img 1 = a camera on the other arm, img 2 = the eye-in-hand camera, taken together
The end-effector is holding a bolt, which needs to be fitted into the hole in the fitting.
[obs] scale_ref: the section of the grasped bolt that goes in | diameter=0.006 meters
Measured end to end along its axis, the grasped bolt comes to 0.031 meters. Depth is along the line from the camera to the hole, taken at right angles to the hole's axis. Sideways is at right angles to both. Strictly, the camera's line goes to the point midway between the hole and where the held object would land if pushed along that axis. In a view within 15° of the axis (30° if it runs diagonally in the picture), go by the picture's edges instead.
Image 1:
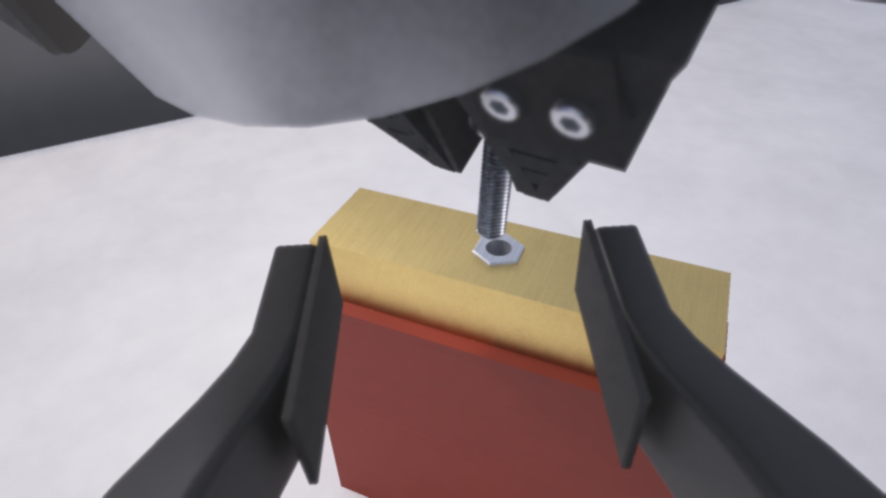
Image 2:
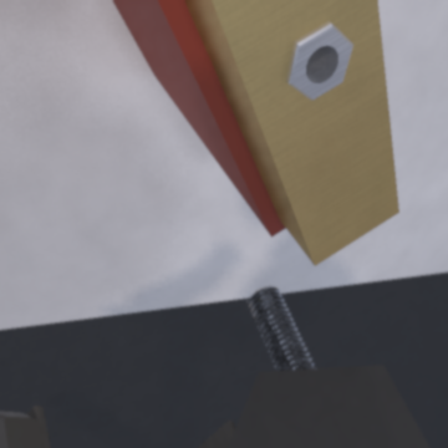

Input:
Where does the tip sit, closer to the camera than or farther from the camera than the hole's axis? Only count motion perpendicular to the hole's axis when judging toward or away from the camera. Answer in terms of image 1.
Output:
closer
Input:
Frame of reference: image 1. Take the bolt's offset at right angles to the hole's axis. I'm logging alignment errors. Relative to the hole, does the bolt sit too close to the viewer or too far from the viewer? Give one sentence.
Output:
It sits too close to the viewer.
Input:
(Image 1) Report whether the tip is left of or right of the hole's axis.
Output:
left
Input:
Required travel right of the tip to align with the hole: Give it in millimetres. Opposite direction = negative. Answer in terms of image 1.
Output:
2.1
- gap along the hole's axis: 32.2 mm
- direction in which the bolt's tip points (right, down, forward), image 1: [-0.02, 0.67, 0.74]
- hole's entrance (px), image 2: [322, 65]
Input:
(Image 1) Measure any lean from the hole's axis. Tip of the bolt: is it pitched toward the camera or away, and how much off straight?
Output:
Away, 9.0°
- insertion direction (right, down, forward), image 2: [-0.50, -0.70, 0.51]
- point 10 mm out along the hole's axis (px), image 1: [500, 218]
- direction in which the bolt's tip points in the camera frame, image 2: [-0.40, -0.81, 0.44]
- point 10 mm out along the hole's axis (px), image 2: [350, 90]
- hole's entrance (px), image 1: [498, 247]
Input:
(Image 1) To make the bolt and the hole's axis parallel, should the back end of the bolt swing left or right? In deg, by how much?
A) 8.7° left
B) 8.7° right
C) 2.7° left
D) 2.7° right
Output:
C
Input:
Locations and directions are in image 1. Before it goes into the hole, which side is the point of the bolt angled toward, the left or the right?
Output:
It's angled toward the left.
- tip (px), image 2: [262, 295]
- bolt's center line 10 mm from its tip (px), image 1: [494, 193]
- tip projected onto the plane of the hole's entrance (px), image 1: [485, 339]
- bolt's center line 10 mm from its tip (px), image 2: [285, 345]
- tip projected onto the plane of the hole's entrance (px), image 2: [190, 184]
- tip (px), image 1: [490, 230]
